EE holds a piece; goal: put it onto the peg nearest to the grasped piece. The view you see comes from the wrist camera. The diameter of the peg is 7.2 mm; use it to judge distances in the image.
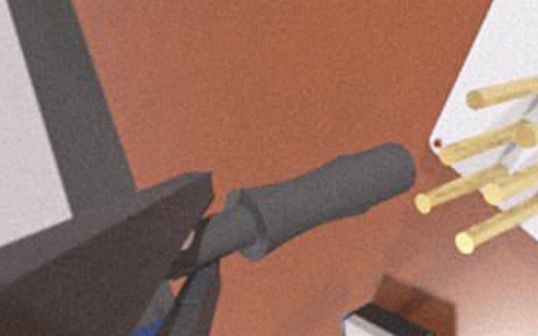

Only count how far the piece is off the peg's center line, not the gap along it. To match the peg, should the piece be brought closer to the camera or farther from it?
Closer

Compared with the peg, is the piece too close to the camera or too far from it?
Too far

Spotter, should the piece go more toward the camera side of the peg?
Yes

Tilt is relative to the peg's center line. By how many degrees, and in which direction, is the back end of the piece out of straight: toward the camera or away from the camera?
2°, toward the camera

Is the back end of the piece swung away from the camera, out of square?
No

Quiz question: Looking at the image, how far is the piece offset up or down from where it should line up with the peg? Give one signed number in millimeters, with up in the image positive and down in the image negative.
+1.7 mm

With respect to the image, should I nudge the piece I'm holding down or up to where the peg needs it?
down
